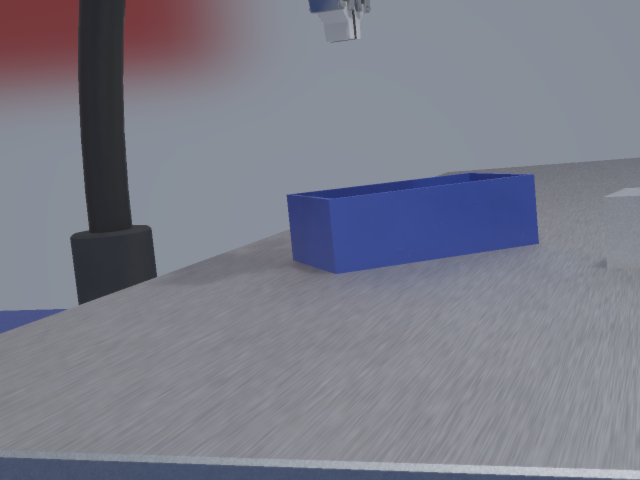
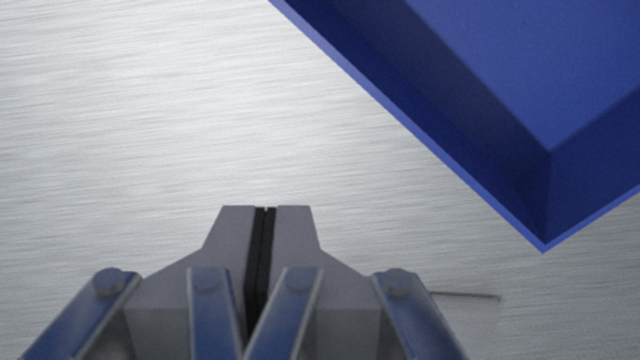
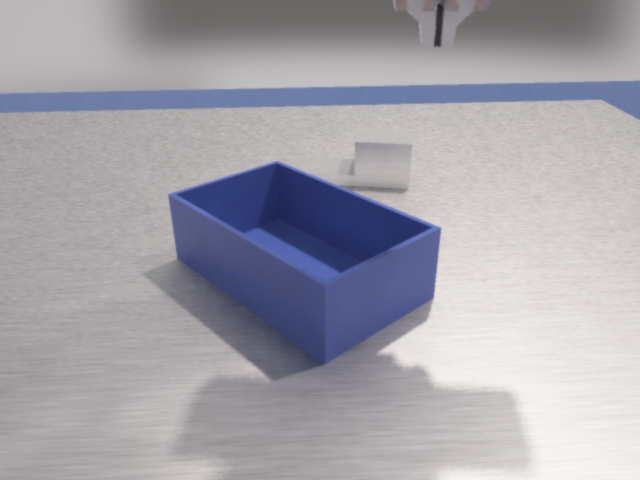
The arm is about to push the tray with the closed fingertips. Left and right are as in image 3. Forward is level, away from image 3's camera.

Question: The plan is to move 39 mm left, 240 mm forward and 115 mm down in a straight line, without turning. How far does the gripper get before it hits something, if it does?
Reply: All the way
